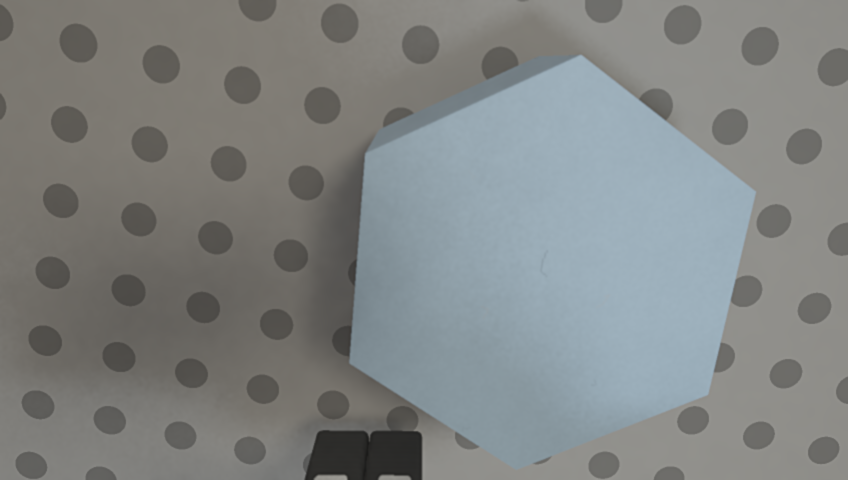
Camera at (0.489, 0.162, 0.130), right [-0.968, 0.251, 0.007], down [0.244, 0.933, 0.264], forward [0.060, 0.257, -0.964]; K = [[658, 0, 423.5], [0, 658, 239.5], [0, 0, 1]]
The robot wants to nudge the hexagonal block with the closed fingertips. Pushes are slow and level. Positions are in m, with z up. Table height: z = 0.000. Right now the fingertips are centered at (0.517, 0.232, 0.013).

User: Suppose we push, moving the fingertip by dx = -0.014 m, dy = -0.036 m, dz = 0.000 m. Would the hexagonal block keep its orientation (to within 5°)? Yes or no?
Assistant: No
